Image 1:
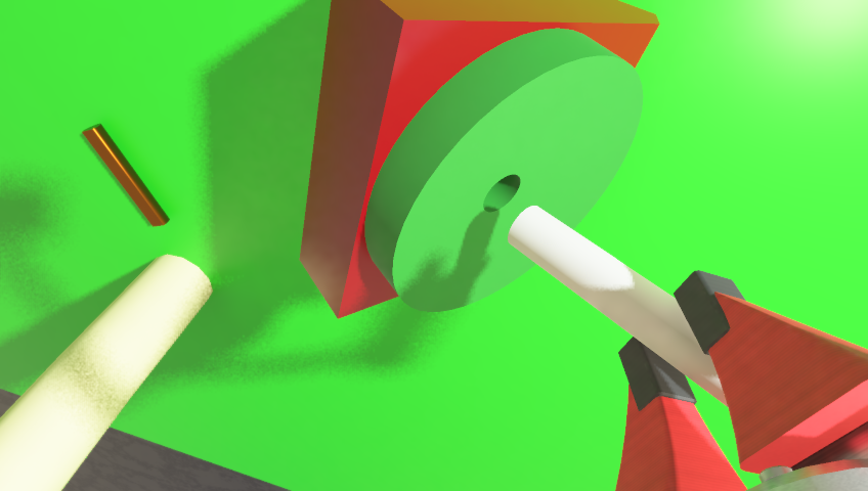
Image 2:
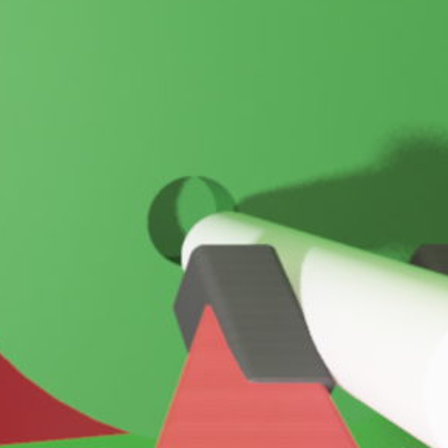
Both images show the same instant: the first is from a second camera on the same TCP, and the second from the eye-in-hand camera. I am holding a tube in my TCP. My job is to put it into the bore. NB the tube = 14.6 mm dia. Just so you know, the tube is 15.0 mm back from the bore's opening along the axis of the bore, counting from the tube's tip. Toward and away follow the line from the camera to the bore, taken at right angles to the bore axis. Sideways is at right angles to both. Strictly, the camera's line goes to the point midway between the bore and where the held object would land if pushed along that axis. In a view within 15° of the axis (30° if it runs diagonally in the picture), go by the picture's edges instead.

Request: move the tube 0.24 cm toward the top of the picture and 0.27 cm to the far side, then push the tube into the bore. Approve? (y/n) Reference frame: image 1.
No. Swing the tube's tail end 8° toward the bottom of the picture, pivoting on its leading end. Then make that move, and guide it straight in.
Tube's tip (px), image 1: [524, 225]
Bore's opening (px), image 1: [502, 193]
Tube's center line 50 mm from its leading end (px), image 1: [665, 325]
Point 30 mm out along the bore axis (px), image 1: [564, 254]
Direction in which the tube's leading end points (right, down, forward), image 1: [-0.65, -0.55, 0.53]
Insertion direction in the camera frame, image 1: [-0.57, -0.66, 0.49]
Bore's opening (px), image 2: [193, 221]
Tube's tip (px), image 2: [229, 257]
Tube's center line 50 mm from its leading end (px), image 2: [338, 309]
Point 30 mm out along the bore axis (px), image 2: [266, 251]
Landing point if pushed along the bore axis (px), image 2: [195, 242]
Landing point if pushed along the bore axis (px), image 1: [494, 196]
